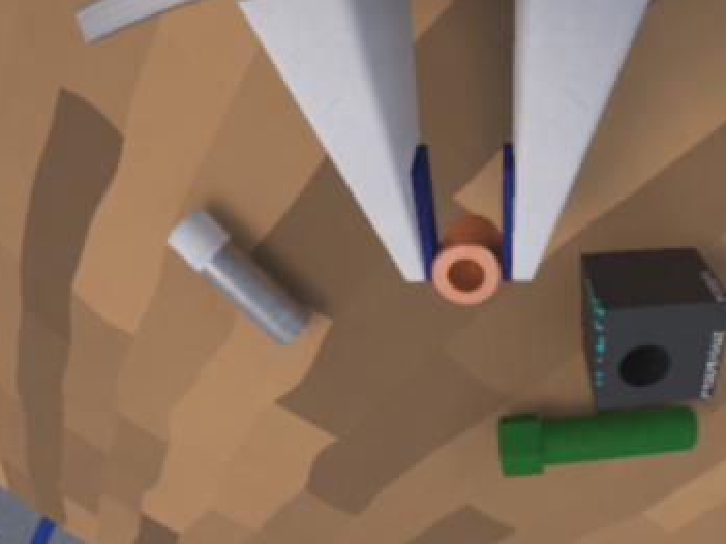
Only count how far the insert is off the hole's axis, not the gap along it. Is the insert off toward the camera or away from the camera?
toward the camera
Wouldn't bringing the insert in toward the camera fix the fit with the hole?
No
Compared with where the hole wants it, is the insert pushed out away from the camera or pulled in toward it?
Pulled in
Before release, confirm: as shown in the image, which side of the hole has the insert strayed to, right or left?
Left
